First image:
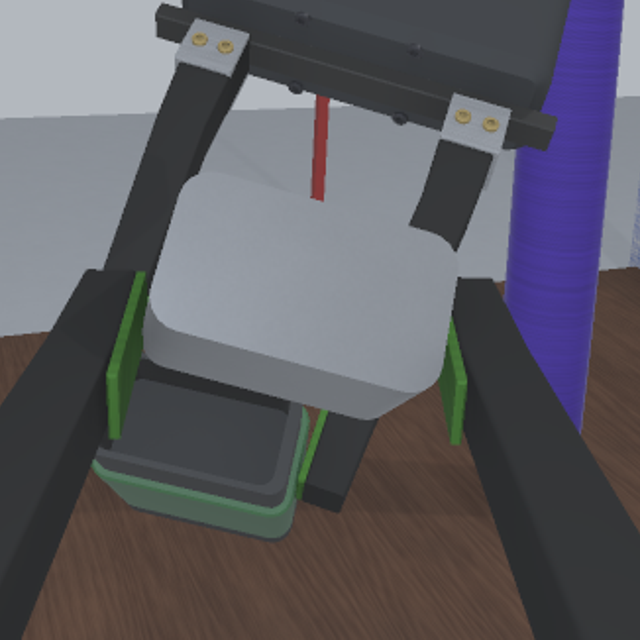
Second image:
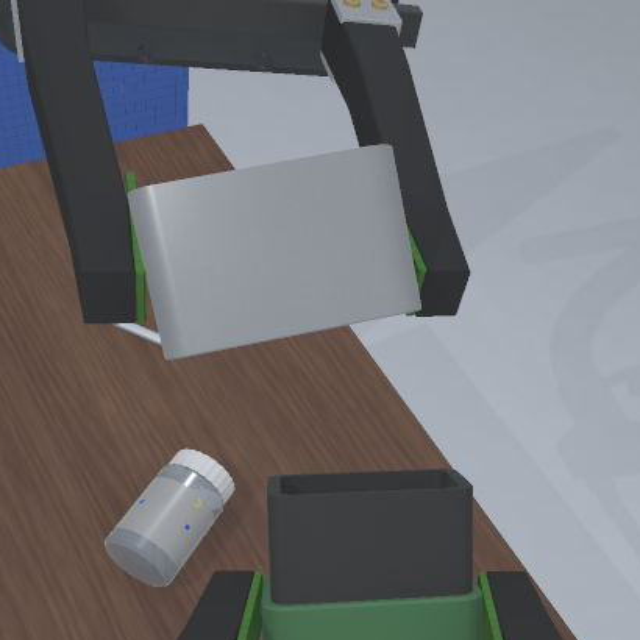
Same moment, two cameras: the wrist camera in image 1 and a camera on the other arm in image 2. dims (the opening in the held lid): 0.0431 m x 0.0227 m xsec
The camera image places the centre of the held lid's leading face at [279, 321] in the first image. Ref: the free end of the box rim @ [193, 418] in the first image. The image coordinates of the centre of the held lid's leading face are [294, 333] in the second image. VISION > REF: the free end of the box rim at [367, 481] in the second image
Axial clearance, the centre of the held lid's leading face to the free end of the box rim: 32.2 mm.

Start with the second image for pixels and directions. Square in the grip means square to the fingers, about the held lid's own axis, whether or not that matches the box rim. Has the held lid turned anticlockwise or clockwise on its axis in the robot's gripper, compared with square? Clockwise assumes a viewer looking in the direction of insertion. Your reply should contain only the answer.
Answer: Clockwise
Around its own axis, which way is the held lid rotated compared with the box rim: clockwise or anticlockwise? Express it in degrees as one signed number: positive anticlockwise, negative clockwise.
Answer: 0
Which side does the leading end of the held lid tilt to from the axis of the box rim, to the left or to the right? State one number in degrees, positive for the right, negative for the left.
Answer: 10
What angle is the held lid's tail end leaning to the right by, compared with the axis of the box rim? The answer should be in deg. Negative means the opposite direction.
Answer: -10
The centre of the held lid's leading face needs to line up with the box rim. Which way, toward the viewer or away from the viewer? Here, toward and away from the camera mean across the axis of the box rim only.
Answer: Away
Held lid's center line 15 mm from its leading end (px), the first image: [294, 301]
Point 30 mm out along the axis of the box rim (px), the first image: [181, 386]
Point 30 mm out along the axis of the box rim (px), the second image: [364, 341]
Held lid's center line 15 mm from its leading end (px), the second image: [278, 254]
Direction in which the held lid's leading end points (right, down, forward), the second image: [0.19, 0.97, 0.14]
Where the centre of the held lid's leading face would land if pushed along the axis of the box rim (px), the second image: [300, 500]
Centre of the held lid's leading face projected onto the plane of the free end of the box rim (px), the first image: [279, 364]
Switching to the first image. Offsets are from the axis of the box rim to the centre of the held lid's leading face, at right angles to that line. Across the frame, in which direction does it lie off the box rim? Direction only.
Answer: right
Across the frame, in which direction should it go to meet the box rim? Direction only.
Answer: left
